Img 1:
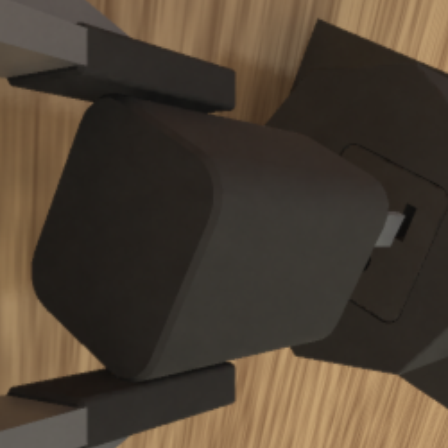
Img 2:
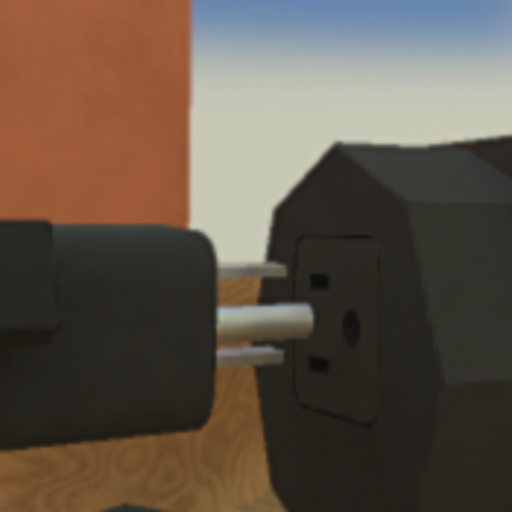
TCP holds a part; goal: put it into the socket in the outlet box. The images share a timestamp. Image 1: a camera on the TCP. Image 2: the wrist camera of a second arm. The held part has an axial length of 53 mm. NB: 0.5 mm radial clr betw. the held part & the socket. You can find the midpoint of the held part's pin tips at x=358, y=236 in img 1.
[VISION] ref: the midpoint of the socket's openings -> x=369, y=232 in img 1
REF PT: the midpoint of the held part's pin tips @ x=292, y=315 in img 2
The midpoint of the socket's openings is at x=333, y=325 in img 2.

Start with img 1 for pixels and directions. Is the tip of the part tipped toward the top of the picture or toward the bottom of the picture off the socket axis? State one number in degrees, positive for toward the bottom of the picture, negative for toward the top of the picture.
0

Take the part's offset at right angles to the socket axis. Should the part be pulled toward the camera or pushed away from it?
pushed

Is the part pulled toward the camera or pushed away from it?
pulled
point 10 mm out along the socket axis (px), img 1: x=341, y=231
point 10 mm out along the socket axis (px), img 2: x=269, y=329
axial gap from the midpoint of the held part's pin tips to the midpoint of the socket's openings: 6.6 mm
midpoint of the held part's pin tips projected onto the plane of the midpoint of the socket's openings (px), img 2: x=333, y=313
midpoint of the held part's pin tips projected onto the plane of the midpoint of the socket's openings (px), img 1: x=376, y=236
